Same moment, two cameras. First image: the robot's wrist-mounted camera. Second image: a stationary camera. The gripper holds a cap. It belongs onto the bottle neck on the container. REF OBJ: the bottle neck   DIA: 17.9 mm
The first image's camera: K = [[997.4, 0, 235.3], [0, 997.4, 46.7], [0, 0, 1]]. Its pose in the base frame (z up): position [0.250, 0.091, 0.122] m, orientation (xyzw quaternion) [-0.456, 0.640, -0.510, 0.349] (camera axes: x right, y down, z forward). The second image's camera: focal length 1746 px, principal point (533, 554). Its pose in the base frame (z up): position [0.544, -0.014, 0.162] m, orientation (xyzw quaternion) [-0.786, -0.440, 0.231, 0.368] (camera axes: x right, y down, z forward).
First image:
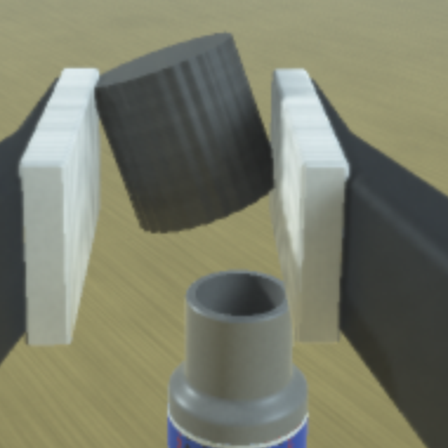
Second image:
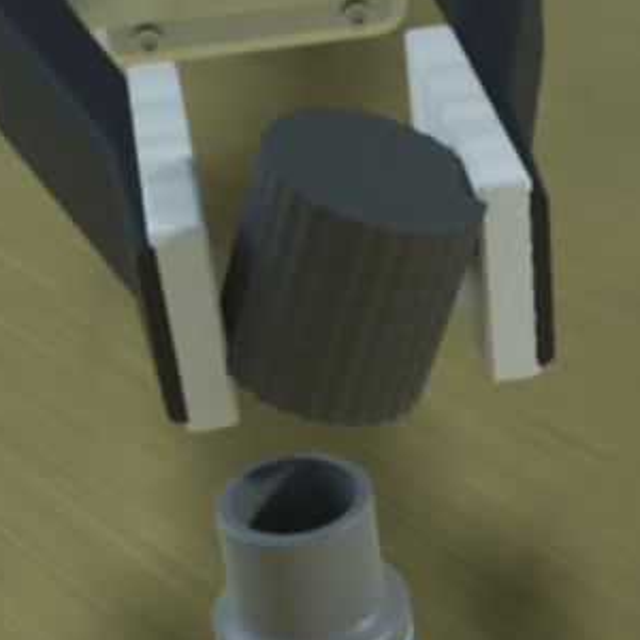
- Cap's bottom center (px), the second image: (319, 358)

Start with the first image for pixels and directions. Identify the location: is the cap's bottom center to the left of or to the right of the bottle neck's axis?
Left
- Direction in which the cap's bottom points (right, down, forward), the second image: [-0.31, 0.73, 0.60]
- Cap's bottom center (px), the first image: (210, 199)
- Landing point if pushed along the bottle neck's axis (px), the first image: (209, 296)
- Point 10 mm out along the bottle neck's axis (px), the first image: (241, 237)

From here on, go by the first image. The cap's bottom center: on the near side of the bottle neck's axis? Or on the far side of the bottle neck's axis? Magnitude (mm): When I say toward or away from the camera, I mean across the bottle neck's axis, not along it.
Near side, 1.2 mm
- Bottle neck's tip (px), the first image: (240, 293)
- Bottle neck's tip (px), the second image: (293, 495)
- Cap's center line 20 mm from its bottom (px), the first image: (168, 82)
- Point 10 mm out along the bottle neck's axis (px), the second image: (281, 422)
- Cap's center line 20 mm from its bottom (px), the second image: (366, 200)

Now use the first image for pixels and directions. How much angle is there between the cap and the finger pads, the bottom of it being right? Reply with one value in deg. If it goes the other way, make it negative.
20

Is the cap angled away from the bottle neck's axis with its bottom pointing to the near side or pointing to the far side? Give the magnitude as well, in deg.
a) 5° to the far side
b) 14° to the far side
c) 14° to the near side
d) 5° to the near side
d

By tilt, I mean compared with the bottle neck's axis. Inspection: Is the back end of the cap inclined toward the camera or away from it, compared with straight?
The back end is inclined 5° away from the camera.

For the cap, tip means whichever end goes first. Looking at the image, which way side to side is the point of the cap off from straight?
Right

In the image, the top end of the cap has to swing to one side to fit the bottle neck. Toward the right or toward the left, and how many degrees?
Toward the right, 20°
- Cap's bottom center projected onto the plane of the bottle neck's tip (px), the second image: (336, 483)
